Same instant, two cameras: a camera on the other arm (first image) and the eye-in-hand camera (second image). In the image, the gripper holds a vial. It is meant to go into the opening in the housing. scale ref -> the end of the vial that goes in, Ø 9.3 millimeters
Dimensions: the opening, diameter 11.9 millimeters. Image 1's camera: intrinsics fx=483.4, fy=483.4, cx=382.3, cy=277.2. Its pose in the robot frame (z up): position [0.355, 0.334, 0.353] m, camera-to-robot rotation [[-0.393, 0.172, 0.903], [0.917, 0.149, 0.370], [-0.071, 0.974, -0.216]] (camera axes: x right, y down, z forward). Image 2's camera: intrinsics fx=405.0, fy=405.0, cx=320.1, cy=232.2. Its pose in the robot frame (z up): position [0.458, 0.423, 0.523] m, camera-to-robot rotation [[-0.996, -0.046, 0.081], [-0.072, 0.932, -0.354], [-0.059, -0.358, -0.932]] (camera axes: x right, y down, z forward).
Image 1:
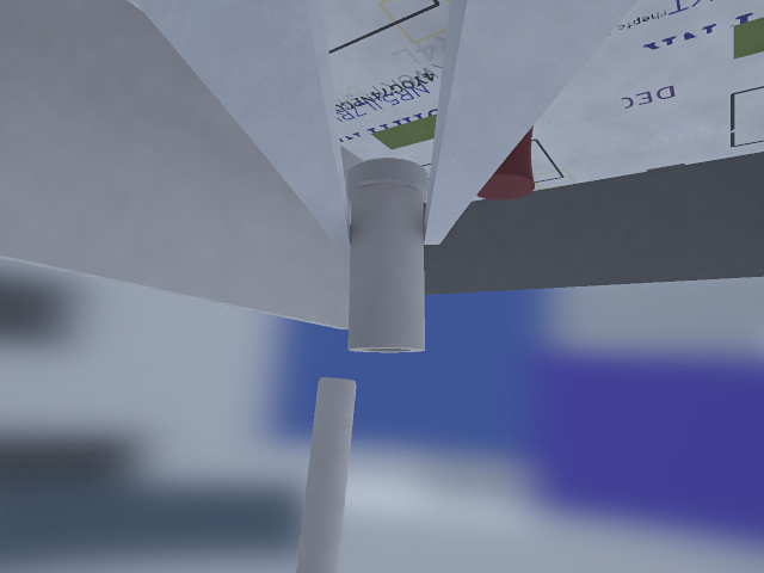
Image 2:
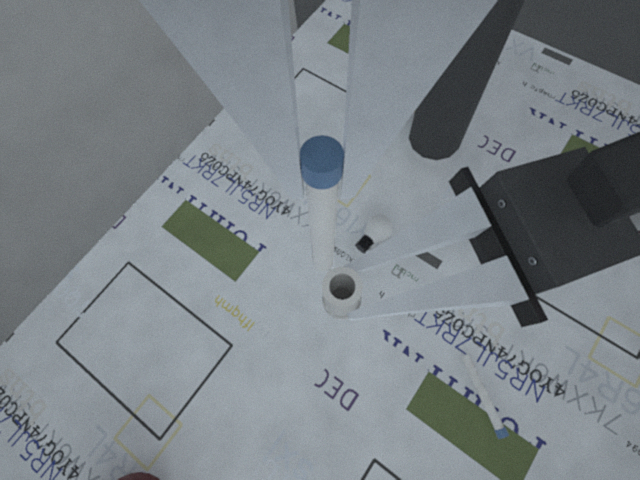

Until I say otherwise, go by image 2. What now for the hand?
Tilt the vial's rear end 5.4 degrees down in the image, pivoting on its tip. Shift the vial 8.4 mm right and 9.7 mm down in the image. Then slide it straight in.
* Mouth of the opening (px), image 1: x=386, y=350
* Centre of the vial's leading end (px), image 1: x=337, y=379
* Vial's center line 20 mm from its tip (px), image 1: x=328, y=466
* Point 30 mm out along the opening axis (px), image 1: x=386, y=484
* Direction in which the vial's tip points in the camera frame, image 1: [0.08, -0.96, 0.27]
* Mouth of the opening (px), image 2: x=342, y=286
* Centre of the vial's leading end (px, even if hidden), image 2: x=323, y=262
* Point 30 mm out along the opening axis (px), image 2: x=342, y=272
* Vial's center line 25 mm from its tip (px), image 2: x=322, y=241
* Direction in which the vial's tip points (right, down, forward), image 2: [0.01, 0.39, 0.92]
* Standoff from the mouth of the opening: 6.9 mm
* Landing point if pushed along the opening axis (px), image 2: x=323, y=265
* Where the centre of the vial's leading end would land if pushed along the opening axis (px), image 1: x=338, y=351
